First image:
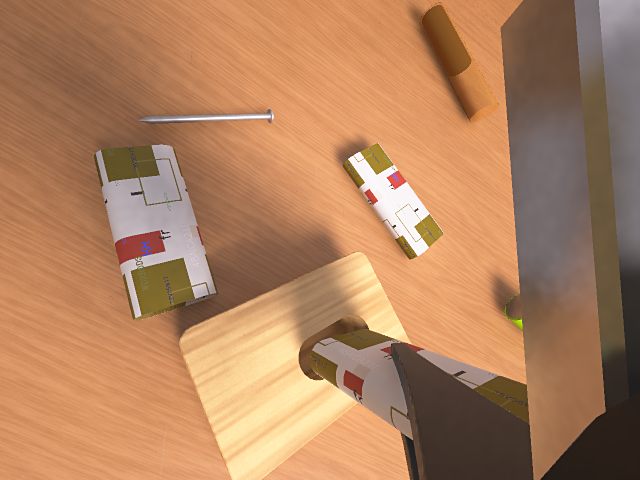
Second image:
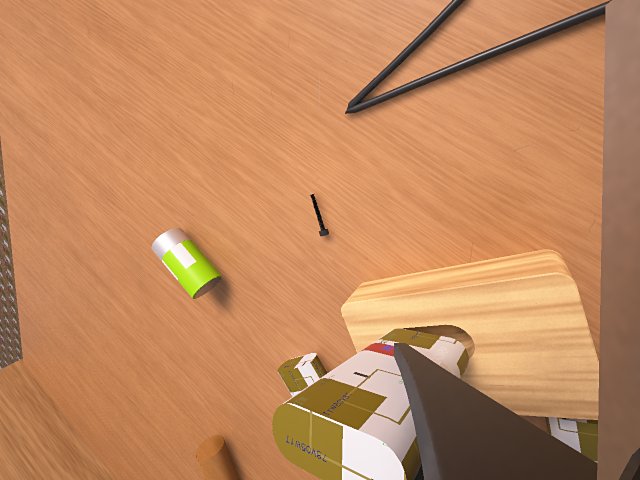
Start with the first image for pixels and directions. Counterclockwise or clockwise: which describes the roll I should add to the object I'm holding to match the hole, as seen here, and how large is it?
Counterclockwise, 15.2°.

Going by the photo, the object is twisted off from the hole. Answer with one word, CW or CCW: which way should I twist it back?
CCW

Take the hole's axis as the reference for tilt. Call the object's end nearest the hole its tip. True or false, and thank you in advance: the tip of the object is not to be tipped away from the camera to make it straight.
False

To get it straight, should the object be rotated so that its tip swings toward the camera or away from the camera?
Away from the camera

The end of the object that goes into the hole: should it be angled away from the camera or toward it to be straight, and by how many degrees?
Away from the camera, 7.6°

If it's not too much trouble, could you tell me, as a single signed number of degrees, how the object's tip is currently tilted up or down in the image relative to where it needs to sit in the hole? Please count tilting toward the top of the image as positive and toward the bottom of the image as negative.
+16.7°

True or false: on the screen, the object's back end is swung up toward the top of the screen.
False

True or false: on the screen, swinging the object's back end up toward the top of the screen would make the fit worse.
False

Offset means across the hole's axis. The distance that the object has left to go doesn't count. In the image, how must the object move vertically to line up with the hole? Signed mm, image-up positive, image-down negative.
+2.4 mm

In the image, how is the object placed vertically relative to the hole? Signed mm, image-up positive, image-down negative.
-2.4 mm

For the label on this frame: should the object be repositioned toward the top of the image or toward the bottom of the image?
Top
